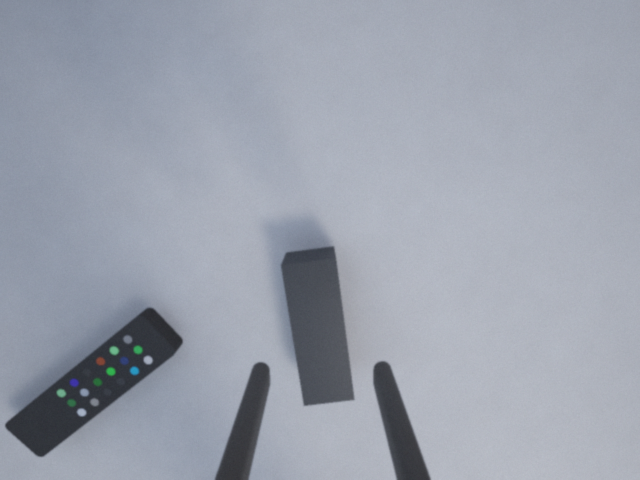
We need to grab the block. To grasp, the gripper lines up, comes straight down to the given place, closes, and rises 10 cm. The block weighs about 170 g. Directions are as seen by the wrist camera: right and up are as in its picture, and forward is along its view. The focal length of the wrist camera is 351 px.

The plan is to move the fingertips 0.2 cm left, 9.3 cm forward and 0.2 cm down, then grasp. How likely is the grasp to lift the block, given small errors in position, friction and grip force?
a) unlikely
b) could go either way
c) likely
a
